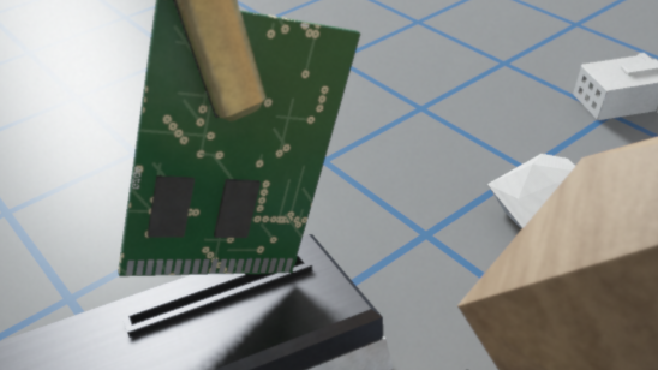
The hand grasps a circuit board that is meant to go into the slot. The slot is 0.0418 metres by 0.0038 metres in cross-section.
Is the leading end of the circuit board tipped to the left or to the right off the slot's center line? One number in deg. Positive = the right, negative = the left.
-21
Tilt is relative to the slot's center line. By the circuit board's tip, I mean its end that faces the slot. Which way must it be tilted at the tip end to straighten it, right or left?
right
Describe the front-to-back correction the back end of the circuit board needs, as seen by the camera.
Leaning toward the camera
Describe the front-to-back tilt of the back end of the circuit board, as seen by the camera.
Leaning away from the camera
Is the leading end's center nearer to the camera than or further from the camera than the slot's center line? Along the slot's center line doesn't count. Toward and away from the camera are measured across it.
Nearer
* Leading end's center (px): (210, 273)
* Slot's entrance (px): (218, 289)
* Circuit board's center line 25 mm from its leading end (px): (232, 168)
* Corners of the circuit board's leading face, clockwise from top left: (118, 273), (289, 269), (291, 273), (119, 277)
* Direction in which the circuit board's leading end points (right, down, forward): [-0.24, 0.85, 0.46]
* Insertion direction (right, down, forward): [0.11, 0.80, 0.59]
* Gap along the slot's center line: 8 mm
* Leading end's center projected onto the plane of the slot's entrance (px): (216, 300)
